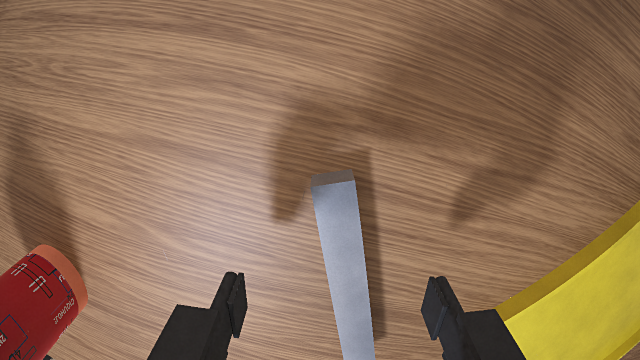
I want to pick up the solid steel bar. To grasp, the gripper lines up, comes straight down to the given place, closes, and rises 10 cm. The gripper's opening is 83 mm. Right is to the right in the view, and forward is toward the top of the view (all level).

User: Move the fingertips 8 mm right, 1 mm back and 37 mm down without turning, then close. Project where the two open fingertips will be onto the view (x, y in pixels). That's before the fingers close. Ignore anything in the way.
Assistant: [274, 252] and [420, 254]

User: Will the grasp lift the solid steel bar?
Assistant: Yes.
